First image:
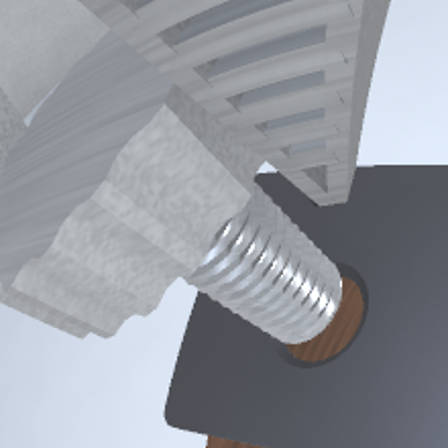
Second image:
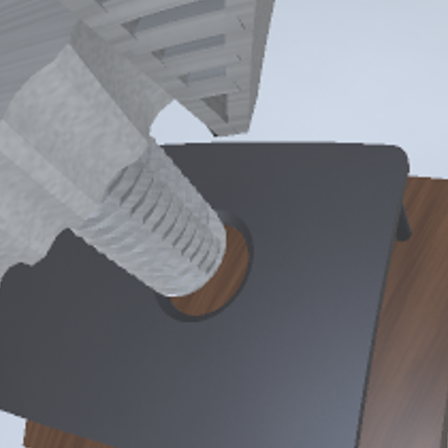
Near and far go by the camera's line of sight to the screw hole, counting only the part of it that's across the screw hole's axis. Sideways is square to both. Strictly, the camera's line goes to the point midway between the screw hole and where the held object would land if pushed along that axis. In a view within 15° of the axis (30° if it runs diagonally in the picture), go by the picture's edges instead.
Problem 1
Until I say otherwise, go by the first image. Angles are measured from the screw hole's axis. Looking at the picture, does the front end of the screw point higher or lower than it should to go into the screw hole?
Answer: higher
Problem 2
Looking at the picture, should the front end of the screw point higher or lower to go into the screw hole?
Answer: lower
